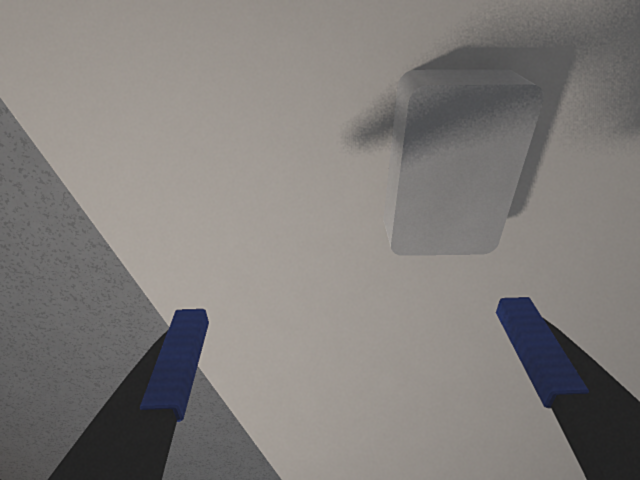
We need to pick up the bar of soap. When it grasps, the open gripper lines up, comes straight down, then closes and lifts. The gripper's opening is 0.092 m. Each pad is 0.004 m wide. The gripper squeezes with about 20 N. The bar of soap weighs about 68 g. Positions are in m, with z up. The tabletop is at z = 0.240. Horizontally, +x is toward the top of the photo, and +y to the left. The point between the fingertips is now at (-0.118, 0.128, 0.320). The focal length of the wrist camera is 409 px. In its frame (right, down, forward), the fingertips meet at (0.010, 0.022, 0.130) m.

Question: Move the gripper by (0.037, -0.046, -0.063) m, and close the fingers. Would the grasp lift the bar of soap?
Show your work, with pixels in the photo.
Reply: Open fingertips: (343, 128) and (577, 120)
Their height above the table: 0.017 m
Way in: clear.
The fingers overlap it by 0.006 m from their tips.
Width at the pads: 0.049 m
Once gripped, the pads press on it head-on.
Weight: about 68 g
Center of mass: (451, 169), 0.022 m horizontally from the middle of where it's gripped
The pads can hold that.
Answer: Yes

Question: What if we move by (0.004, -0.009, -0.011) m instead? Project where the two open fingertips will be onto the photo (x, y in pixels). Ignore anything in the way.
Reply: (239, 282) and (512, 272)

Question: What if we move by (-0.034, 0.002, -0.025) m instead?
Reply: (229, 328) and (450, 320)

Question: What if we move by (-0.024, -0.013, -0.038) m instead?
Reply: (265, 290) and (480, 283)

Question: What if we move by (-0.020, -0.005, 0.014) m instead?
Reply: (223, 391) and (512, 380)

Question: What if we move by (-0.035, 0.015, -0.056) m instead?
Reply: (210, 283) and (402, 276)

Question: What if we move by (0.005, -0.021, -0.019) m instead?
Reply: (276, 265) and (538, 255)

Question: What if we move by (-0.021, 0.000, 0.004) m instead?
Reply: (215, 368) and (486, 358)
